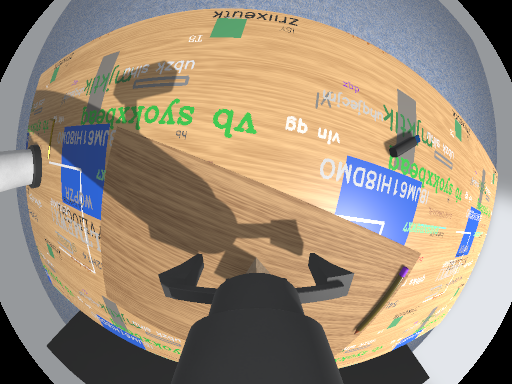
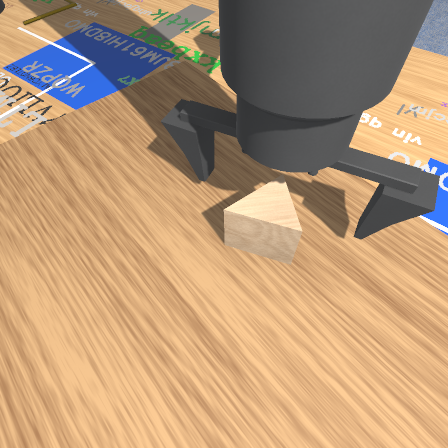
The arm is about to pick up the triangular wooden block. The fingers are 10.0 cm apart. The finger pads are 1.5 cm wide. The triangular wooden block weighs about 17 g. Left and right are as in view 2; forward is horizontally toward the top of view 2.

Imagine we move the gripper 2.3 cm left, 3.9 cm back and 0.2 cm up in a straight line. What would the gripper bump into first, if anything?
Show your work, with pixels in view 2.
Path of the gripper's tip: (278, 200) to (245, 251)
Height above the table: 1.2 cm to 1.3 cm
Nothing is in the way.
Answer: Nothing
